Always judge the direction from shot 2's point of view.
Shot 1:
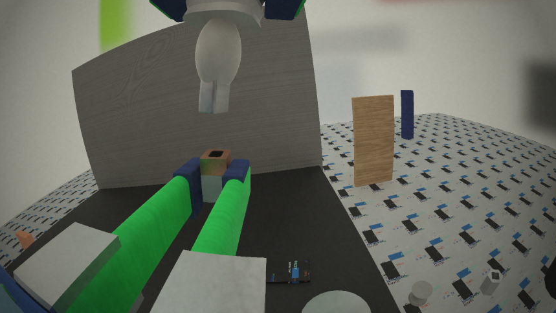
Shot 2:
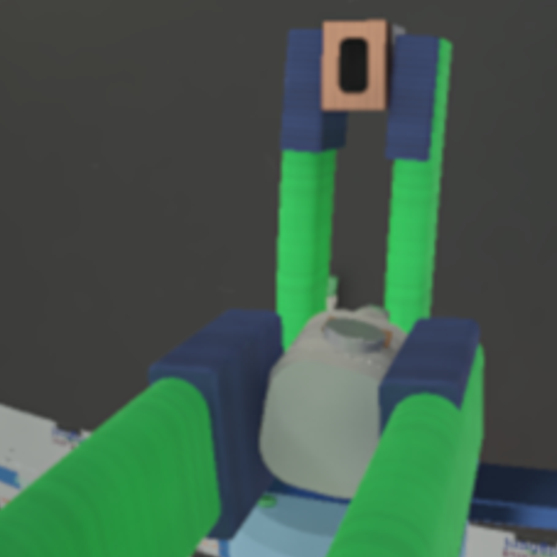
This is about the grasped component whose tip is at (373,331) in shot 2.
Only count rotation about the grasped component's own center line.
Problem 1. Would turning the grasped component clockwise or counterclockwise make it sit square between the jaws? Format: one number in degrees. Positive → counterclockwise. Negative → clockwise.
14
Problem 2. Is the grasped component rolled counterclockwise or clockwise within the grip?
Clockwise
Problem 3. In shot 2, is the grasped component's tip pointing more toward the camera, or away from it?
Away
